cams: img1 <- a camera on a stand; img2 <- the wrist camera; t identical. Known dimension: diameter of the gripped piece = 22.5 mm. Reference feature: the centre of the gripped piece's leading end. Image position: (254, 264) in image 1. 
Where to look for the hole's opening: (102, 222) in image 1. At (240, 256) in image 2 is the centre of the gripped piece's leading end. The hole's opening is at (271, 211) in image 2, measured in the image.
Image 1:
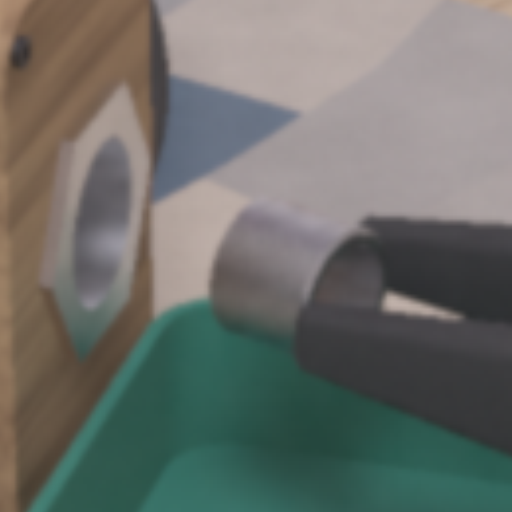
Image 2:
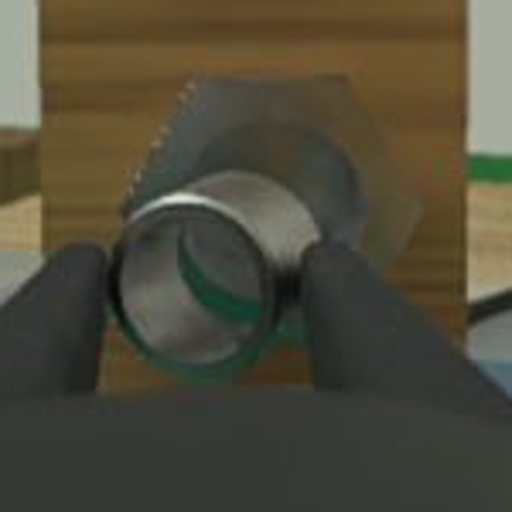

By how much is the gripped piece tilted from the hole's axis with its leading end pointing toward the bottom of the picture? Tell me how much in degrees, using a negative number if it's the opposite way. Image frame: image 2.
1
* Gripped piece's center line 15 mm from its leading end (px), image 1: (330, 292)
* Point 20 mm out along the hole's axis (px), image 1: (221, 240)
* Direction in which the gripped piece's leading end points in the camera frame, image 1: [-0.77, -0.27, 0.57]
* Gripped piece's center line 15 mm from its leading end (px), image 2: (199, 283)
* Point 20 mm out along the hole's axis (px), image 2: (279, 241)
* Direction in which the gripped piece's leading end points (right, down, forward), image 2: [0.35, -0.06, 0.93]
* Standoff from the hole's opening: 27 mm
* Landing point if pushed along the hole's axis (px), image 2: (234, 213)
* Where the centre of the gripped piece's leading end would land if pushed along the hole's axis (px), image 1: (90, 239)
